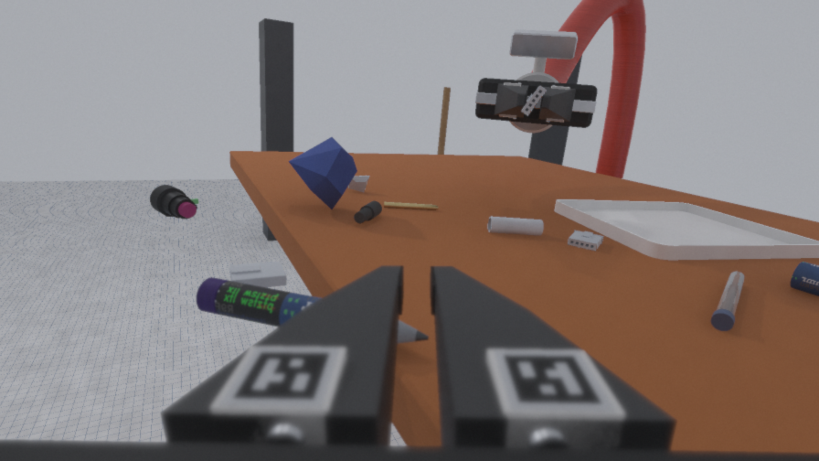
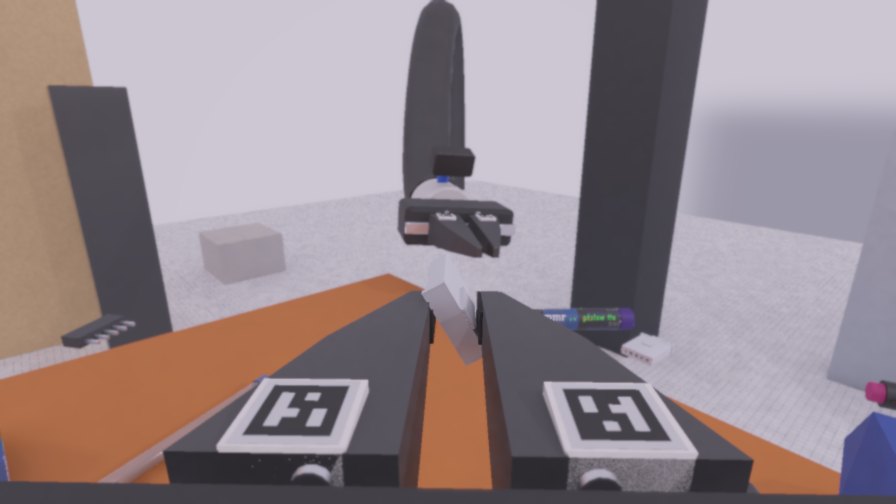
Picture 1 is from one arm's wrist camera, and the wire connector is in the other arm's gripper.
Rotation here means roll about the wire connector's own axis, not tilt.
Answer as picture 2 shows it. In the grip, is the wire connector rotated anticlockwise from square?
Yes
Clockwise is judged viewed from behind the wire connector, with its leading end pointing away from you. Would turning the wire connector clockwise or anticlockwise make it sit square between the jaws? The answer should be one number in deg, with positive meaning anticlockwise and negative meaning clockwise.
-29
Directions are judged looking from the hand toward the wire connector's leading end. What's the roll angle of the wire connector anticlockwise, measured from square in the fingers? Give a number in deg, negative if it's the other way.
29
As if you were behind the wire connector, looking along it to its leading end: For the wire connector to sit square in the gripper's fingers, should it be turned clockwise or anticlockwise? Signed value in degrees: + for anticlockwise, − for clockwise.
-29
